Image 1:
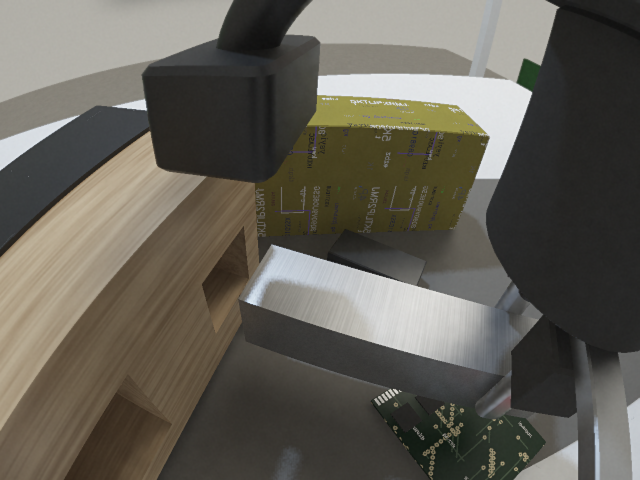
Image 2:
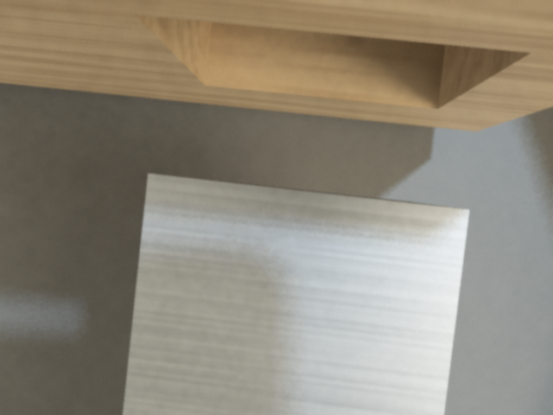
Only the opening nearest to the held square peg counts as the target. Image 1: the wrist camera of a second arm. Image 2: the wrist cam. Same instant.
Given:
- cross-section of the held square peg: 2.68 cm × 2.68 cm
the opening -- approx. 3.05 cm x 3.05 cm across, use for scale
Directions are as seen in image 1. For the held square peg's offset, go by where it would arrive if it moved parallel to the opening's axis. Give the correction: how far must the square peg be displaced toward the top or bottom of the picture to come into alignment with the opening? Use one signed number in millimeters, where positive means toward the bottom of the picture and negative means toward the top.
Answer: -1 mm
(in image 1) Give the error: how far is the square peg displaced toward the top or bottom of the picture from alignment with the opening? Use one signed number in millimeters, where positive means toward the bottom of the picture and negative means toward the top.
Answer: +1 mm
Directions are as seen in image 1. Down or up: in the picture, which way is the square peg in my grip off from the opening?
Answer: down
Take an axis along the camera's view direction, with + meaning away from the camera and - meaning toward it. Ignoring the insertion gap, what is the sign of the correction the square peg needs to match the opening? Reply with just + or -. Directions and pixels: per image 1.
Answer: -
